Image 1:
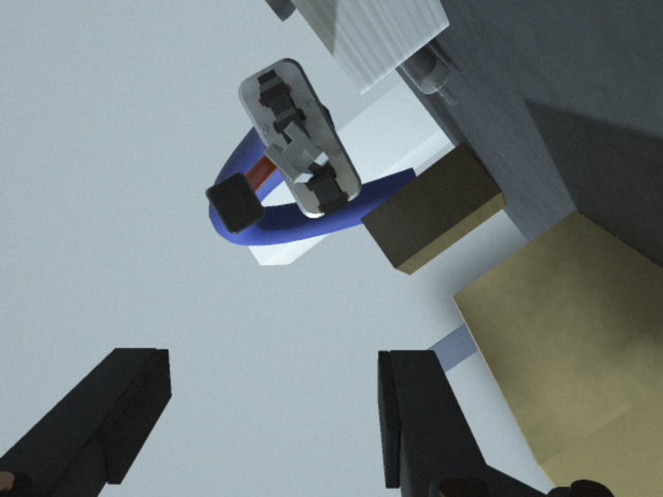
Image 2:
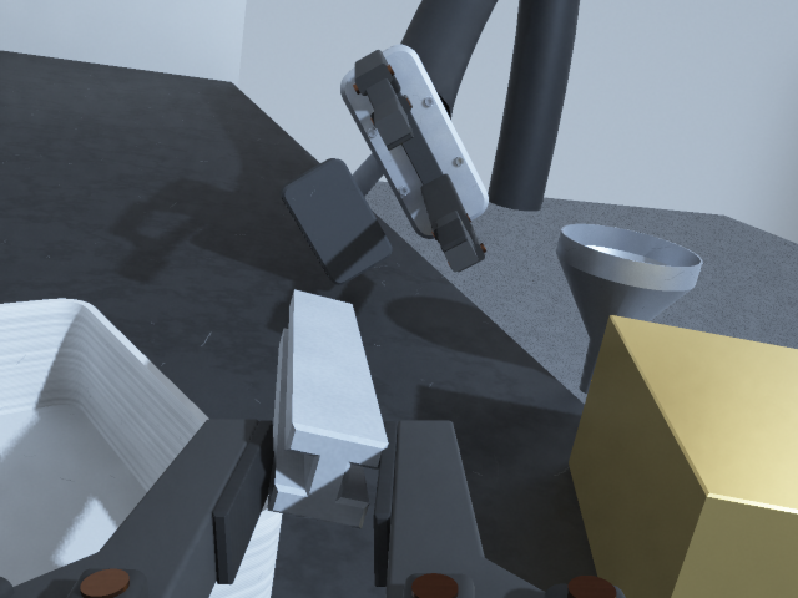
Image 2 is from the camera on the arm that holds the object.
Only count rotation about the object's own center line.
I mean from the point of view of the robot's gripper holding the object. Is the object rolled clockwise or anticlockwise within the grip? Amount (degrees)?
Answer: clockwise, 17 degrees

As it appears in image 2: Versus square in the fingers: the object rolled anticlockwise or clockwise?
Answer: clockwise

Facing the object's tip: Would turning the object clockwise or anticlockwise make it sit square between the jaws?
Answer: clockwise
